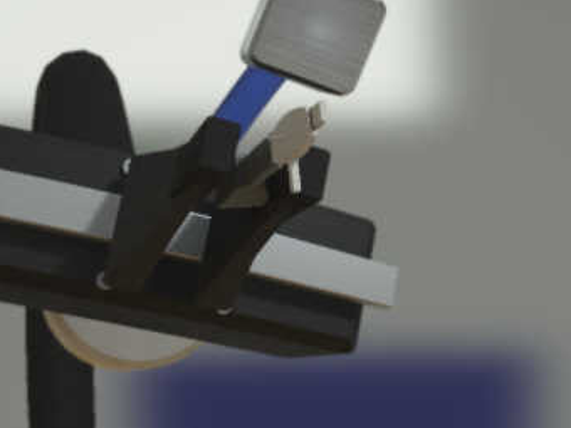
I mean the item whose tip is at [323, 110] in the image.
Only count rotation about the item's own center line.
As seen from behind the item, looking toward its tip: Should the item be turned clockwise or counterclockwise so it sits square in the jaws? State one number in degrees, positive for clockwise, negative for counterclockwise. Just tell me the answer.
-17
